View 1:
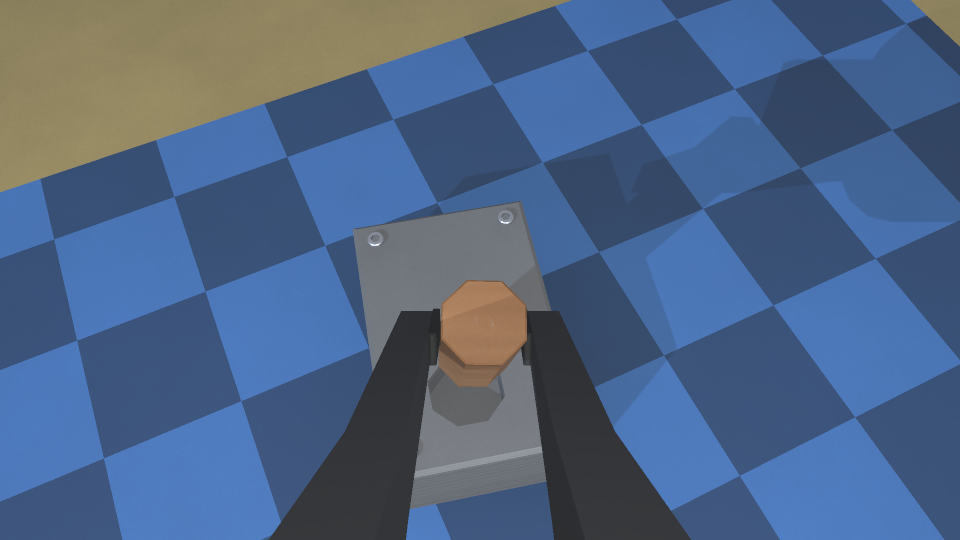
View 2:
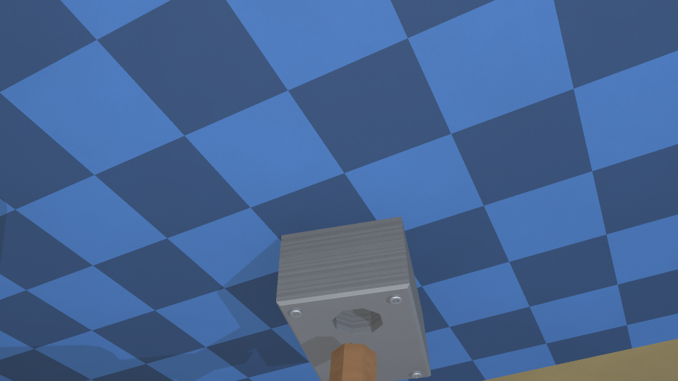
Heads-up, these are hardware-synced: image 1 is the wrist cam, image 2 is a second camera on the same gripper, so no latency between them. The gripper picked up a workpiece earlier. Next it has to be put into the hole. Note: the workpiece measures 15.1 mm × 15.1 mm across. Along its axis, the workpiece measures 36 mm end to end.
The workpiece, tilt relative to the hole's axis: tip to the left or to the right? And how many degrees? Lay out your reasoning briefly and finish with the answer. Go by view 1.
Tip at (472, 352)
30 mm back along its center line: (481, 327)
If it were straight, that would be at (471, 289)
The difference has a component of 9.0 px to the right
At about 5.42 px/mm, that's 9.0 / 5.42 = 1.7 mm
Its tail end leans asin(1.7 / 30) = 3° that way, so its tip points to the left
So: left, 3°
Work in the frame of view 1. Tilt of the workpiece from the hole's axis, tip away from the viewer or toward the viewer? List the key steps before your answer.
If it were straight, the workpiece would be seen about 23° from end-on
It's seen about 9° from end-on
Its tail end leans 23 - 9 = 14° toward the viewer, so its tip points away from the viewer
So: away
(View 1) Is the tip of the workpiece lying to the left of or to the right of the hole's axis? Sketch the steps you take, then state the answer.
Tip at (472, 352), hole at (466, 388)
Gap along the axis ≈ 11.4 mm
Pushed straight in, it lands at (473, 371)
Its miss has a component of 7.8 px to the right
Scale that way ≈ 4.31 px/mm
Offset = 7.8 / 4.31 = 1.8 mm
So: right
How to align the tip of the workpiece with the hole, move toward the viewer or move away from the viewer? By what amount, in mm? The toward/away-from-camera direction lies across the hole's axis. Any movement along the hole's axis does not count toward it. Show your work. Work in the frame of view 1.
View 1: tip at (472, 352), hole at (466, 388)
View 2: tip at (354, 358), hole at (357, 322)
Let g be the gap along the axis, d the offset away from view 1's camera, and s the offset to the right in view 1
s ≈ 1.8 mm
In view 1 it looks 7.8 mm out along the axis: 0.35 g + 0.94 d - 0.01 s = 7.8
In view 2 it looks 11.9 mm out along the axis: 0.86 g + 0.51 d + 0.01 s = 11.9
Solving: g = 11.4 mm, d = 4.1 mm
So: toward, 4.1 mm
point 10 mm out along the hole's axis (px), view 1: (465, 372)
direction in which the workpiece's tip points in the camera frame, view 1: [-0.06, 0.25, 0.96]
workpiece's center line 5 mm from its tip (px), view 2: (353, 370)
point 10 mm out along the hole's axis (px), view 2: (358, 348)
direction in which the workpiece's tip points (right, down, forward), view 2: [0.06, -0.52, 0.85]
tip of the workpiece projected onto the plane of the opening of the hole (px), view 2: (353, 328)
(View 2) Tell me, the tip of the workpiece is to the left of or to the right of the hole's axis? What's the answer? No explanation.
left
